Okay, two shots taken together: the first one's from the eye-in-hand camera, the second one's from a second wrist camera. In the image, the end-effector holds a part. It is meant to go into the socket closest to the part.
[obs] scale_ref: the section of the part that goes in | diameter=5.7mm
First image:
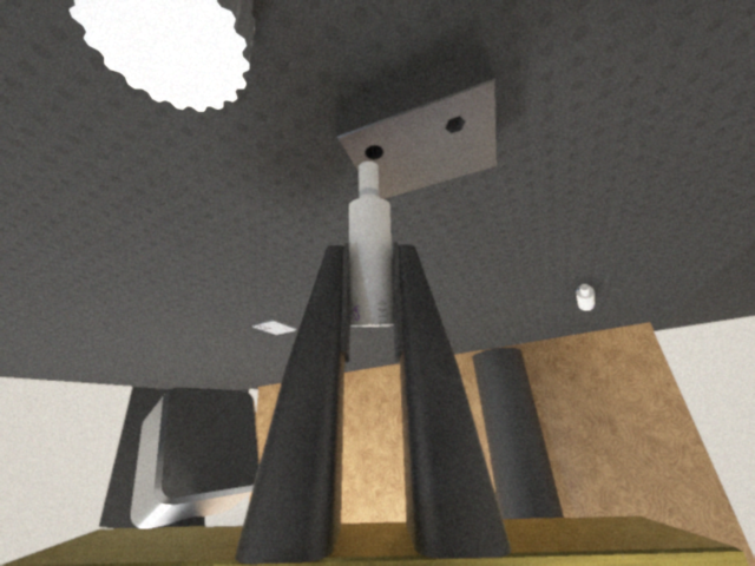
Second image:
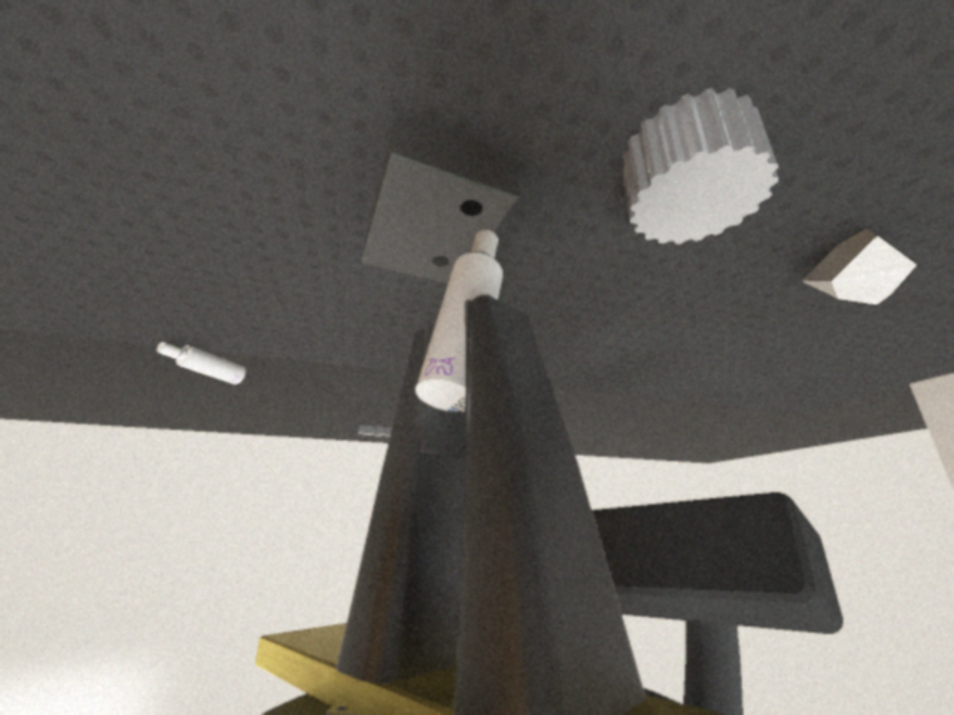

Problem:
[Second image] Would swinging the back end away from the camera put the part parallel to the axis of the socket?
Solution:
yes
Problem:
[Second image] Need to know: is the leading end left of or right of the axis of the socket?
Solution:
right
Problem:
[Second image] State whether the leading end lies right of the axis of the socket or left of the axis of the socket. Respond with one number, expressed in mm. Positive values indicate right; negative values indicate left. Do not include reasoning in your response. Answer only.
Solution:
4.1
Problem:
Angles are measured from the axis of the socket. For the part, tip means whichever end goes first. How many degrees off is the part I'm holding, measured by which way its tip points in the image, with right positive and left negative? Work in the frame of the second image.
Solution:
10°
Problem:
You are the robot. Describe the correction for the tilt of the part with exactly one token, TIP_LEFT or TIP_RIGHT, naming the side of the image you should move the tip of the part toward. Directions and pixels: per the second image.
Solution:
TIP_LEFT
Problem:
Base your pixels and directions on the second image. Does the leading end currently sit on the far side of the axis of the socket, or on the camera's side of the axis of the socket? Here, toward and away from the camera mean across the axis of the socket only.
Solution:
far side
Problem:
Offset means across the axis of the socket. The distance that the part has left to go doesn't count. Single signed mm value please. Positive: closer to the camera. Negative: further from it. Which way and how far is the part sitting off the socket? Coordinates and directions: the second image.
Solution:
-0.7
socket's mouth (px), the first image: (374, 152)
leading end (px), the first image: (368, 166)
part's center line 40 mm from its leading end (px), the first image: (371, 302)
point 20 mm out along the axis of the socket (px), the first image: (378, 203)
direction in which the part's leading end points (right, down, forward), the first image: [-0.03, -0.99, 0.17]
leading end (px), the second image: (486, 238)
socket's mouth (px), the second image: (471, 208)
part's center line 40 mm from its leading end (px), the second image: (453, 369)
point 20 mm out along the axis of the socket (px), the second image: (469, 273)
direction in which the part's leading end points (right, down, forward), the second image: [0.18, -0.81, 0.56]
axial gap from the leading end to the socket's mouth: 9.1 mm
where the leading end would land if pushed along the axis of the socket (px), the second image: (486, 210)
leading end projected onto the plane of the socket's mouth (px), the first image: (366, 143)
